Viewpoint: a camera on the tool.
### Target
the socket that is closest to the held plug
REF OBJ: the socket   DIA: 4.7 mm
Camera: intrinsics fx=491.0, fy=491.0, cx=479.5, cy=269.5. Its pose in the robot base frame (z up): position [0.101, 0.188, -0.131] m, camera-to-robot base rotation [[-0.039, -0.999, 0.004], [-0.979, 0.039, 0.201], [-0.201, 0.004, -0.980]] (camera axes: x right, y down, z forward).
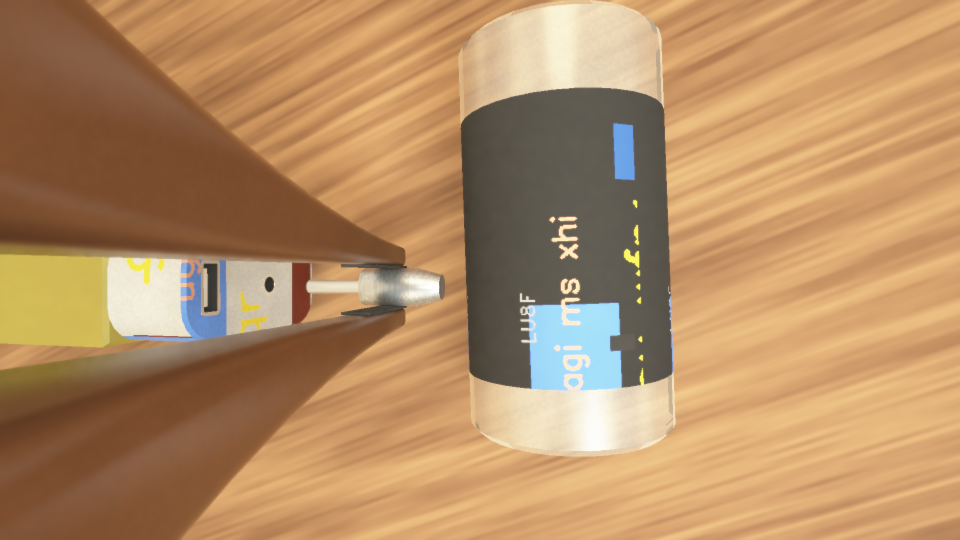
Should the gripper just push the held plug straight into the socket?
Yes. It's lined up and straight, so push it straight in.
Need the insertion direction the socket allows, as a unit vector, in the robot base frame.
[0.04, 1.00, 0.00]
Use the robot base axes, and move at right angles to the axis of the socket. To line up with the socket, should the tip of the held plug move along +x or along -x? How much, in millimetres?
+x, 0.5 mm
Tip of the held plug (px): [308, 286]
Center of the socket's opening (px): [269, 284]
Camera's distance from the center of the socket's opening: 16.1 cm
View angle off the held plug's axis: 60 deg
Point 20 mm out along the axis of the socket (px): [330, 284]
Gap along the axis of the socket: 13.1 mm
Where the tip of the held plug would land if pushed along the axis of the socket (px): [268, 286]
